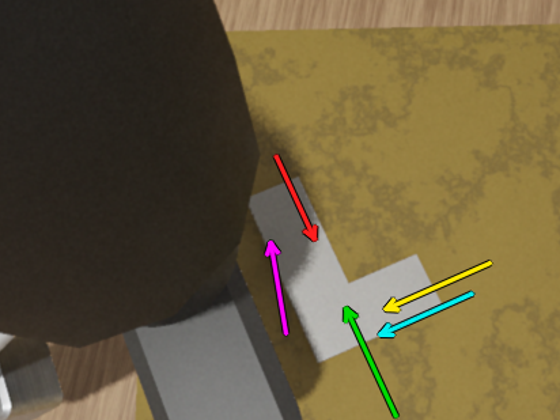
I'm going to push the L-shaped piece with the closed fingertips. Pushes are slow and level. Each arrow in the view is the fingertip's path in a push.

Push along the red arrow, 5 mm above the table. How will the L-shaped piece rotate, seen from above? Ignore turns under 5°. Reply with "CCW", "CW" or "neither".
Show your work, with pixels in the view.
The push goes from [276, 156] to [314, 238].
In the view, it goes mostly down.
The center of mass is at [332, 276].
The push's line passes through the center of mass.
Pushing down, through the center of mass, slides it with almost no turn.
Answer: neither
